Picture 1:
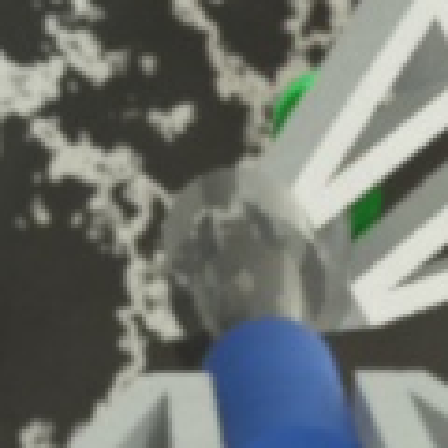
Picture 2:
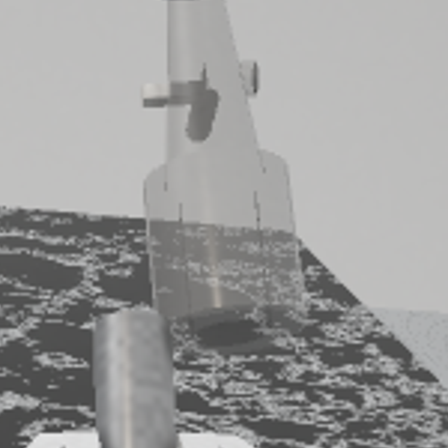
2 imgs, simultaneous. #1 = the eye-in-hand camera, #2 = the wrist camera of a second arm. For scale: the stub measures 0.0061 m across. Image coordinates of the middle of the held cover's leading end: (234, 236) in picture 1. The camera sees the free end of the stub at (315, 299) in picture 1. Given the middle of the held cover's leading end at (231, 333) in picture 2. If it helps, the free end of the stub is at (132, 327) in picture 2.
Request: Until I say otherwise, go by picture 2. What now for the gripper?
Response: Tilt the held cover's tail end 3° right and 6° to the far side, pivoting on its leading end. Shift the held cover 8 mm left and 4 mm to the near side. Then guide it straight on.
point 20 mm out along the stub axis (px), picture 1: (310, 382)
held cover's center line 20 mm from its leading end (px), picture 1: (253, 315)
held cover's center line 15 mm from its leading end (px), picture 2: (213, 162)
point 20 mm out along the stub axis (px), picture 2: (127, 108)
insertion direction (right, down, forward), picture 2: [-0.01, 0.95, -0.33]
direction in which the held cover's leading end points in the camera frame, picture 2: [0.07, 0.97, -0.23]
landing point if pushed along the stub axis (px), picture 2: (232, 343)
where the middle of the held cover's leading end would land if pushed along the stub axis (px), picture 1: (235, 234)
